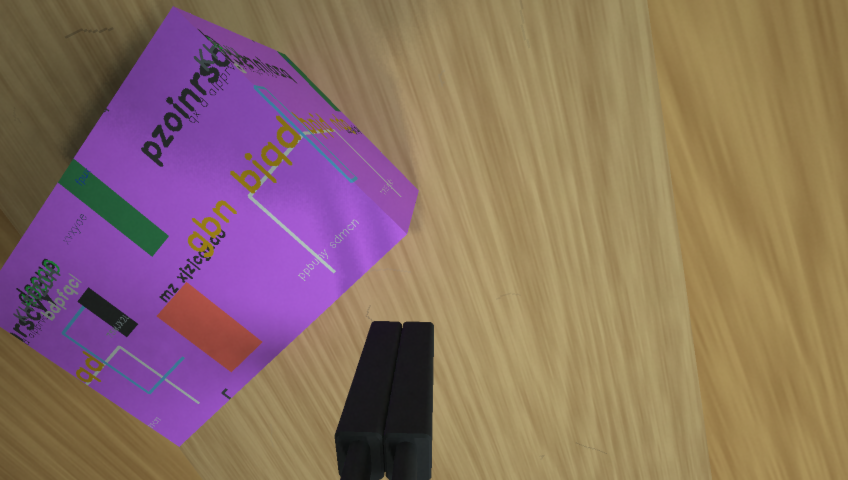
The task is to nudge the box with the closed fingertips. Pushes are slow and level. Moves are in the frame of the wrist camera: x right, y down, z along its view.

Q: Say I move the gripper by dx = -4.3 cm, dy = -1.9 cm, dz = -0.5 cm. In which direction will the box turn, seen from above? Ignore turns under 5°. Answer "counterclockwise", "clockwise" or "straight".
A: straight

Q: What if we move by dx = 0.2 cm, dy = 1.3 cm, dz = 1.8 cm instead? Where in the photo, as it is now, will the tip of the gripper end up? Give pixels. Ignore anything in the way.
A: (410, 361)
